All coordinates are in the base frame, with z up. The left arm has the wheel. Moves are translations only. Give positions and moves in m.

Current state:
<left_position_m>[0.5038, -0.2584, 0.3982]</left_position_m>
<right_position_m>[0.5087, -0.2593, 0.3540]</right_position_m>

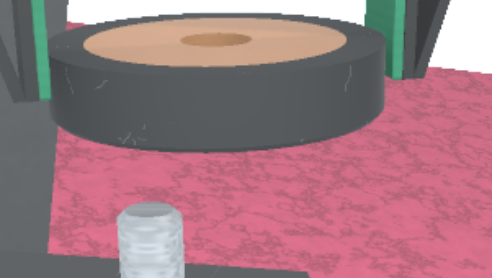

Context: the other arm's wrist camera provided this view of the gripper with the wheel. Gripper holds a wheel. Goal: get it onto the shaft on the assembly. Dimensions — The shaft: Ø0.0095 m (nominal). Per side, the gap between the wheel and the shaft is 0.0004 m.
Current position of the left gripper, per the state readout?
[0.5038, -0.2584, 0.3982]
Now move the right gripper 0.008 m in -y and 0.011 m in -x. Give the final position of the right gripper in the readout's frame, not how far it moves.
[0.4977, -0.2673, 0.3540]
